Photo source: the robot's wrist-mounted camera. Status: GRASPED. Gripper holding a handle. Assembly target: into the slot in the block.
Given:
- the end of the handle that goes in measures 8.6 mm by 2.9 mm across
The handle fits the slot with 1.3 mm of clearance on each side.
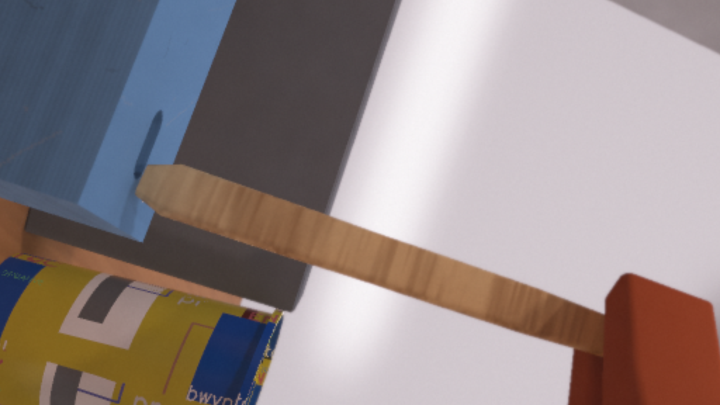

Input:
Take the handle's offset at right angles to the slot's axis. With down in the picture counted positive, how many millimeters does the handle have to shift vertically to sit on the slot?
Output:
-5.3 mm
